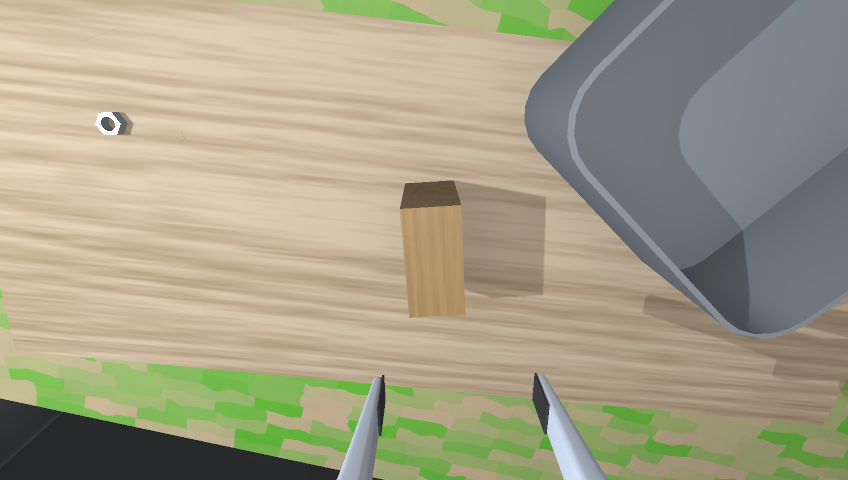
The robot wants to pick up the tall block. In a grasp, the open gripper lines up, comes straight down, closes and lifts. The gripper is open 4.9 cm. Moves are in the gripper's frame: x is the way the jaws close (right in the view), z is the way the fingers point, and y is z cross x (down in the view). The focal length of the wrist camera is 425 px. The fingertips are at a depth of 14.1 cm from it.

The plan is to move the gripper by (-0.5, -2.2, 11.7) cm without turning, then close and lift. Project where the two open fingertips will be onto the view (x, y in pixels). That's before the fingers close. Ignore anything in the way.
(392, 220) and (478, 219)

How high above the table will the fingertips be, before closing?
3.3 cm

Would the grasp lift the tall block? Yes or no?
Yes
